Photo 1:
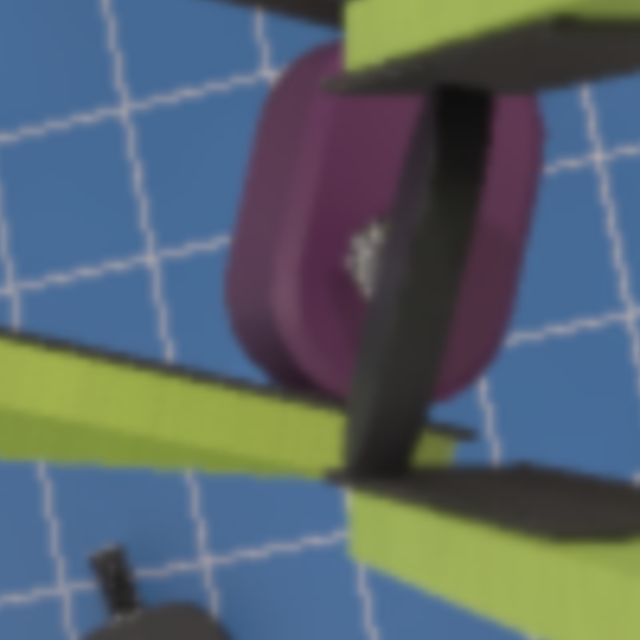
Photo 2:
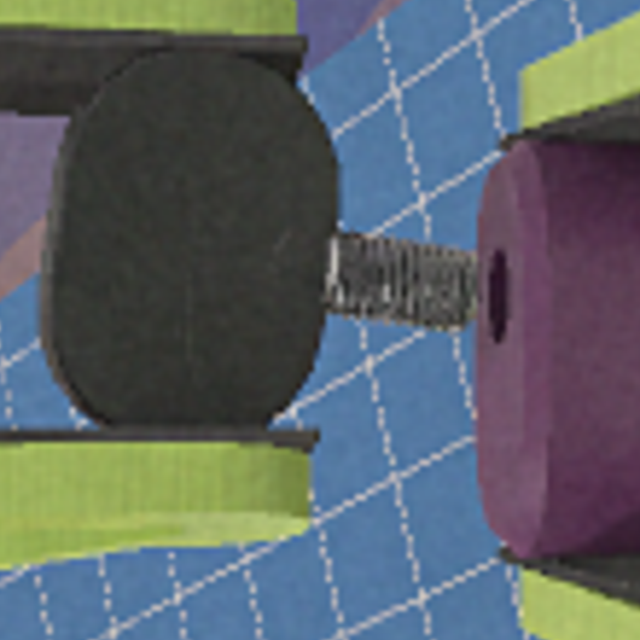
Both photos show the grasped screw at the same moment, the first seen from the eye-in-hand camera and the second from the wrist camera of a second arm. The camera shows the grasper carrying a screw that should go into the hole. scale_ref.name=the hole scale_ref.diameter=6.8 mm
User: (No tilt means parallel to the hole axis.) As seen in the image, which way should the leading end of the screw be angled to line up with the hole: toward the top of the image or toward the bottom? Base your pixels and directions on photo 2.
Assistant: top

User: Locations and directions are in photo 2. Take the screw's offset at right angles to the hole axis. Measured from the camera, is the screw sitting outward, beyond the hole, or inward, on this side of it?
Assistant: Inward

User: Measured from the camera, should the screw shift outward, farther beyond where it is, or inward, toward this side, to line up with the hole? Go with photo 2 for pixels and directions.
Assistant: Outward

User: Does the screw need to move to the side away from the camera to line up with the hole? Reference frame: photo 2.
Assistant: Yes

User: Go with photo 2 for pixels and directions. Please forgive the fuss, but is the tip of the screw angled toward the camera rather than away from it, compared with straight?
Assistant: No

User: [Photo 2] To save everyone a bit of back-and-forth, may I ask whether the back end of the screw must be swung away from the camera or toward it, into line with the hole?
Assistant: Away

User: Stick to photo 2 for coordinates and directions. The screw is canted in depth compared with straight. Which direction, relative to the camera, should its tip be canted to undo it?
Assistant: Toward the camera
